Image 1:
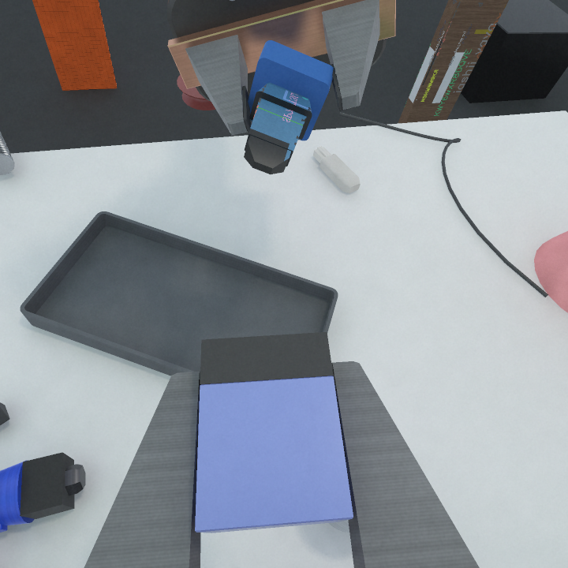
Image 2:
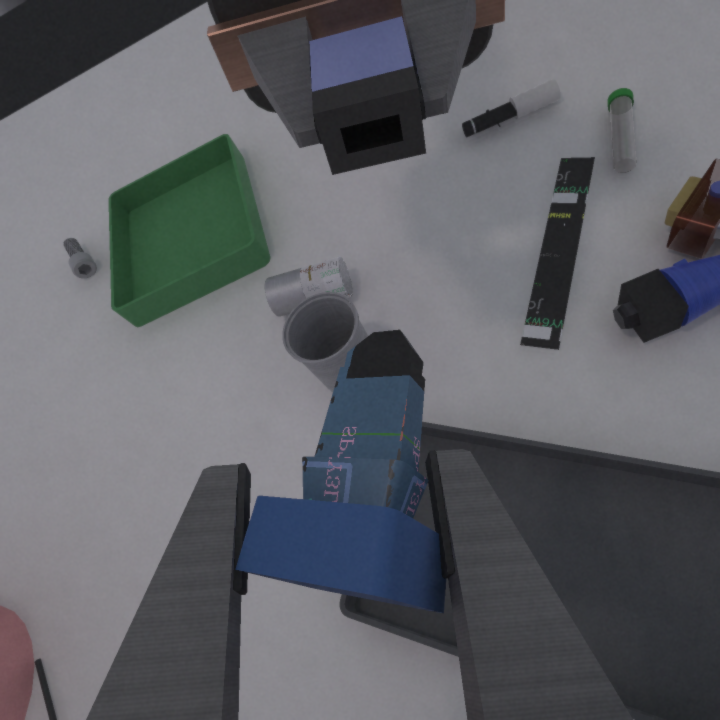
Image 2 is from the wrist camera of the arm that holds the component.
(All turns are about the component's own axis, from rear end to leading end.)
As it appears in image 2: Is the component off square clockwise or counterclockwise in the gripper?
Counterclockwise
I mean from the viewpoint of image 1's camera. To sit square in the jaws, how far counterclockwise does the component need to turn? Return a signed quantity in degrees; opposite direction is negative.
30
